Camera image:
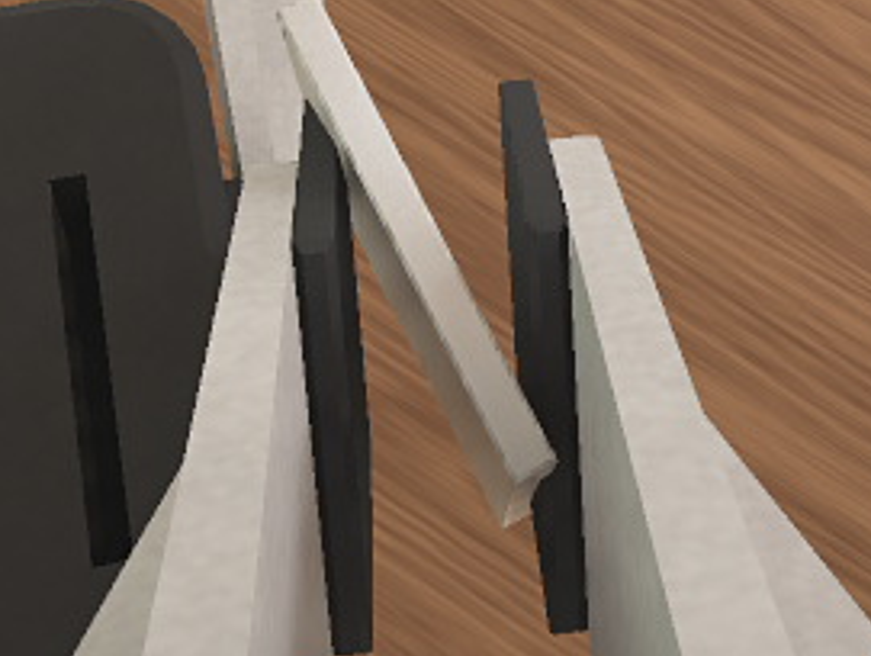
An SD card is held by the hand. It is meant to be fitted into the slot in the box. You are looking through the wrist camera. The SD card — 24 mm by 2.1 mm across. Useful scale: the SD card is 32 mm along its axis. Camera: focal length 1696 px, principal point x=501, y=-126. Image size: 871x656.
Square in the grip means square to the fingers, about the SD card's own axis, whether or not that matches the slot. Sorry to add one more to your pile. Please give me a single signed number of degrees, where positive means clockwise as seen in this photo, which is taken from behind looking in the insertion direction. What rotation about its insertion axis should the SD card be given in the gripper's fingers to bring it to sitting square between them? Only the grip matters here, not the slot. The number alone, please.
23
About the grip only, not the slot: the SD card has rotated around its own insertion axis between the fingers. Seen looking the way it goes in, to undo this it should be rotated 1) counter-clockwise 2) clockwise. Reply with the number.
2
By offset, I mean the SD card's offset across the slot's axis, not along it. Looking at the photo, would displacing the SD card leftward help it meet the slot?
Yes
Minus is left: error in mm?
20.7 mm
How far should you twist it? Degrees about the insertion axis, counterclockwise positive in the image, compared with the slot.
-15
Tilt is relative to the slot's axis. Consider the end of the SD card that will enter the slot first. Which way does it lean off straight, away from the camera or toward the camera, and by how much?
Away from the camera, 7°
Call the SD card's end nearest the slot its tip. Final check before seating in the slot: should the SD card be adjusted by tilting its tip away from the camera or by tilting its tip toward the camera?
It should be adjusted by tilting its tip 7° toward the camera.
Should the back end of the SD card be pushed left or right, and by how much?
Right, 6°
